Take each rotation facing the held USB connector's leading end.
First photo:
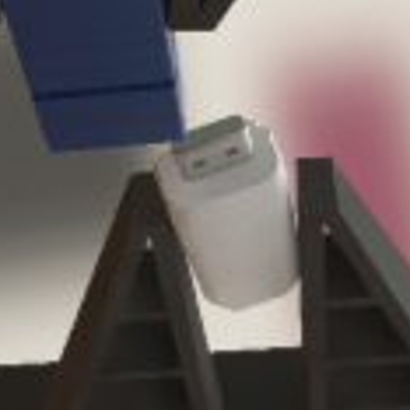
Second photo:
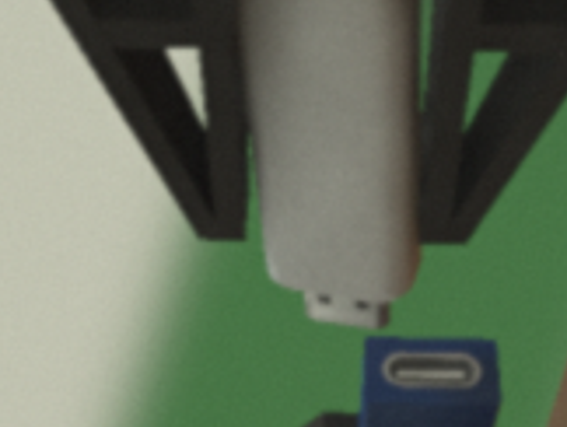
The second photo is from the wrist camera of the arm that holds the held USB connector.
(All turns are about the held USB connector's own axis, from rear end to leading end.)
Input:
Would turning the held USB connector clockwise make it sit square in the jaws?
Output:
yes
